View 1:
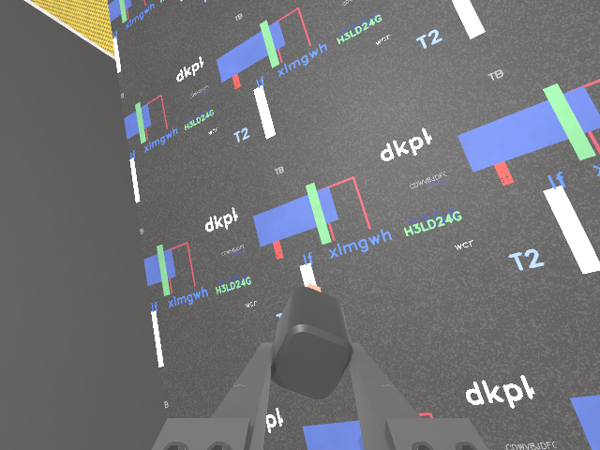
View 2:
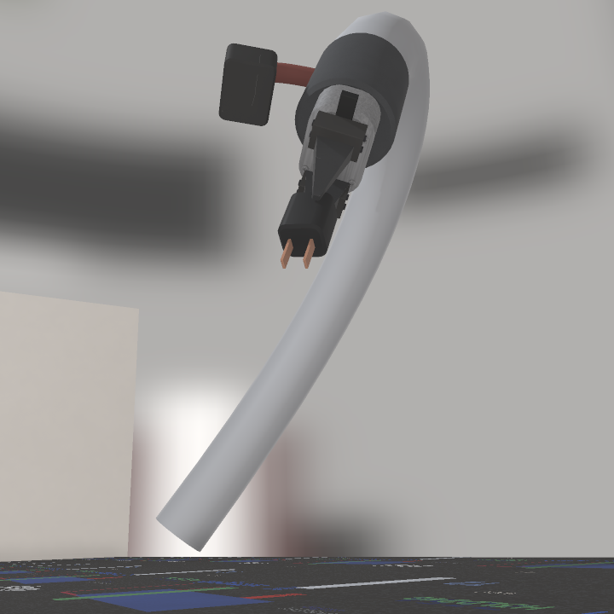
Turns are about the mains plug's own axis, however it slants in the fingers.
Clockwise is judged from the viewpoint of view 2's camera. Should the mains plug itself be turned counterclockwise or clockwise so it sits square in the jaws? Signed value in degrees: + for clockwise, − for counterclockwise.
23
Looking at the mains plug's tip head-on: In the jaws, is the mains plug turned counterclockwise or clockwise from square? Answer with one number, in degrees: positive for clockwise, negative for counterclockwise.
-23
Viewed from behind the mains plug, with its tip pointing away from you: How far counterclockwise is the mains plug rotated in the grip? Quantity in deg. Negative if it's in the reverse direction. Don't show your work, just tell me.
-23
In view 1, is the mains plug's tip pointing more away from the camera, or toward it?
Away
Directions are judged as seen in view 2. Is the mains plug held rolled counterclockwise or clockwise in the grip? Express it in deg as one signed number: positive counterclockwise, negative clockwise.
23
